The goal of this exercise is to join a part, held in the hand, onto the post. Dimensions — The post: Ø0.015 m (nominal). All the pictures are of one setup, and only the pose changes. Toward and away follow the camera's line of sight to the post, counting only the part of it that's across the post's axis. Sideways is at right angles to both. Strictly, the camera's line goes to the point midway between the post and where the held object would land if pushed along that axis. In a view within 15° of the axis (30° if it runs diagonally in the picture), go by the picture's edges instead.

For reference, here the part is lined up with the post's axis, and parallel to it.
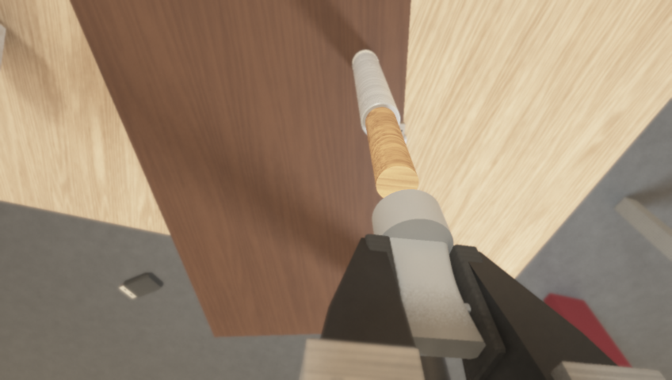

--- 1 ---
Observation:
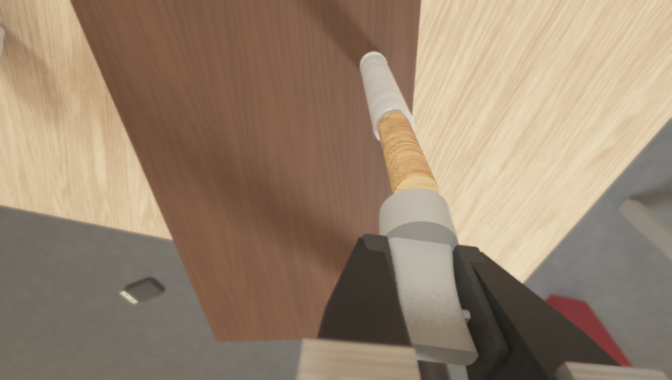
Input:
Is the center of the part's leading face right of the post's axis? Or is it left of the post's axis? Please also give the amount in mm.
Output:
2.6 mm left

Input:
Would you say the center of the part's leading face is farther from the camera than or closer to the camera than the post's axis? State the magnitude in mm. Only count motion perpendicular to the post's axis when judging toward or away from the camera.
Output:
1.7 mm closer

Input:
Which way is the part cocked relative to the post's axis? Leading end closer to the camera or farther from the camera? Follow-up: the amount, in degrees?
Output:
3° closer

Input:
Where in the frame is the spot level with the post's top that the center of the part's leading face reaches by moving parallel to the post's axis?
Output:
(407, 193)

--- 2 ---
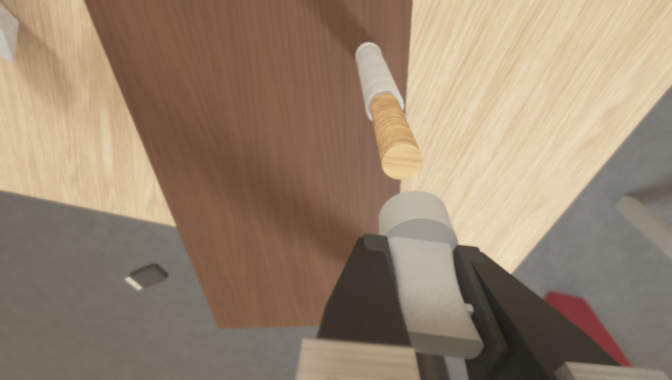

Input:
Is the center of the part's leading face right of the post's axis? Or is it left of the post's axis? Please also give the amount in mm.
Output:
2.1 mm left

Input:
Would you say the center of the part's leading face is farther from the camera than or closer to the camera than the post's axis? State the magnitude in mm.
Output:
3.4 mm farther

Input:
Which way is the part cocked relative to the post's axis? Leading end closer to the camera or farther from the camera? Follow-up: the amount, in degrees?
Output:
3° farther

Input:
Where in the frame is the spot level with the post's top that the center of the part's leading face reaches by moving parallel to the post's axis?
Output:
(398, 171)
